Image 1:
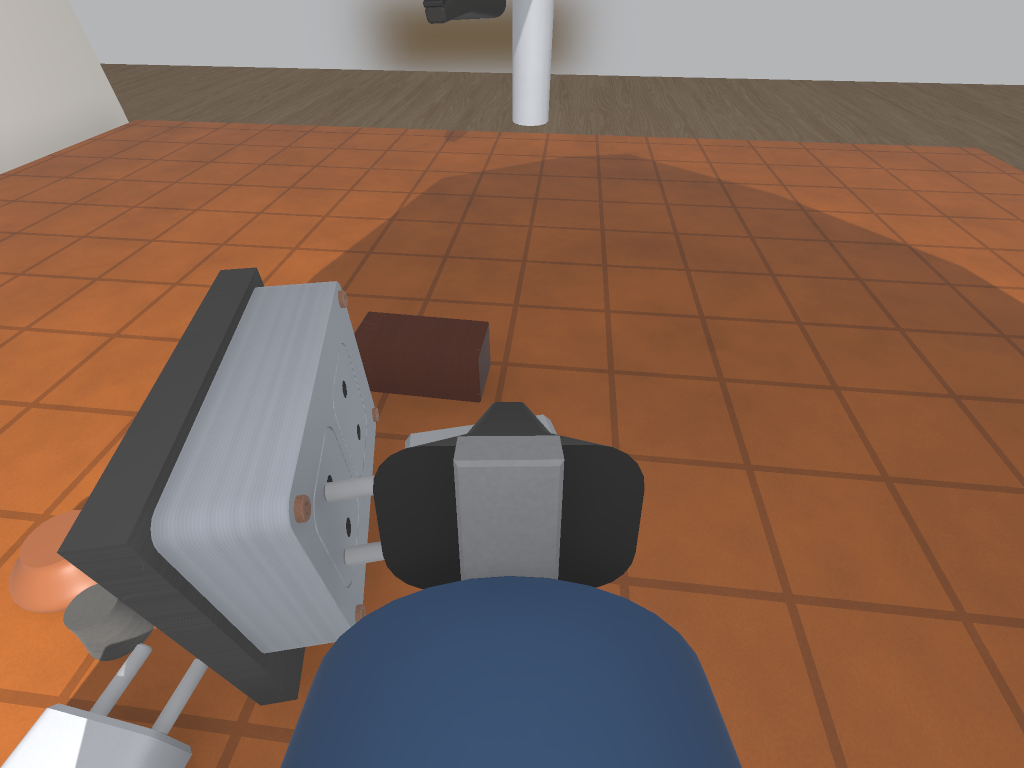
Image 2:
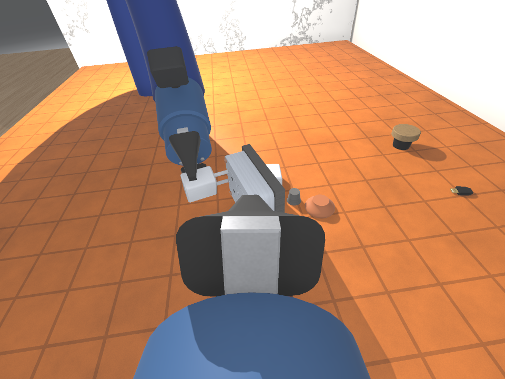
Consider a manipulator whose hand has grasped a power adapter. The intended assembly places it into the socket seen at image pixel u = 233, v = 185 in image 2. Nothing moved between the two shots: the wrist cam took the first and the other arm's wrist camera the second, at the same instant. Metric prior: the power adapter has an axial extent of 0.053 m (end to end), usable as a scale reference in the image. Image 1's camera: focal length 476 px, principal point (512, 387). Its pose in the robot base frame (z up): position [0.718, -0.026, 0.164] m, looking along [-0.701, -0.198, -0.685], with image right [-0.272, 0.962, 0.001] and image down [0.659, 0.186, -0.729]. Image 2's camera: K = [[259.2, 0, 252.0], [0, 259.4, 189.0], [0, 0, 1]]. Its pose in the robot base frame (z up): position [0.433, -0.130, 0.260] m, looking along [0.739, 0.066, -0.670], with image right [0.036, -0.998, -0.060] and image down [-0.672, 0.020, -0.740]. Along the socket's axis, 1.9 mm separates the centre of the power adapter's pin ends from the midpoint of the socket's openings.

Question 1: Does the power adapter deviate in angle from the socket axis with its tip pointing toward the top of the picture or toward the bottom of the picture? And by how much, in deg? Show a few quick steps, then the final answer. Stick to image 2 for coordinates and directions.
Tip at (228, 175)
50 mm back along its center line: (187, 188)
If it were straight, that would be at (187, 188)
The difference has a component of 0.2 px toward the top of the picture
At about 0.87 px/mm, that's 0.2 / 0.87 = 0.2 mm
Its tail end leans asin(0.2 / 50) = 0° that way
Final answer: 0°

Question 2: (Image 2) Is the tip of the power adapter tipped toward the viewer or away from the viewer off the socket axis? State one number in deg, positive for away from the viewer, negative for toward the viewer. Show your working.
If it were straight, the power adapter would be seen about 80° from end-on
It's seen about 78° from end-on
Its tail end leans 80 - 78 = 2° toward the viewer, so its tip points away from the viewer
Final answer: 2

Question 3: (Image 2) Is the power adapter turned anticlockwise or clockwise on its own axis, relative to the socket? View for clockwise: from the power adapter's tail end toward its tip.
Clockwise

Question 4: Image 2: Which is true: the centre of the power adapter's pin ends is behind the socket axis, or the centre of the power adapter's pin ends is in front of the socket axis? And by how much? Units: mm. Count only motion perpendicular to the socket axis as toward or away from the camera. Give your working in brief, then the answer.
Image 2: tip at (228, 175), socket at (233, 185)
Image 1: tip at (335, 526), socket at (339, 507)
Let g be the gap along the axis, d the offset away from image 2's camera, and s the offset downward in image 2
s ≈ -12.1 mm
In image 2 it looks 2.4 mm out along the axis: 0.98 g + 0.18 d = 2.4
In image 1 it looks 4.0 mm across the axis (down is positive): 1.0 d - 0.1 s = 4.0
Solving: g = 1.9 mm, d = 2.8 mm
Final answer: 2.8 mm behind
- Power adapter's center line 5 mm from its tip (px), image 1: (357, 522)
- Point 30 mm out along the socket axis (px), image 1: (457, 492)
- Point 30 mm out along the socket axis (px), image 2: (208, 192)
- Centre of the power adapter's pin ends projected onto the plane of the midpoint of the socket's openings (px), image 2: (229, 175)
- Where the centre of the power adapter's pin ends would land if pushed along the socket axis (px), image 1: (327, 527)

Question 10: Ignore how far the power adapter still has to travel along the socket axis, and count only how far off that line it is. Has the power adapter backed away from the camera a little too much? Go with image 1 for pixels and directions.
No

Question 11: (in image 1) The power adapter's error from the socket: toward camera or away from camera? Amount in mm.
Toward camera, 11.7 mm.
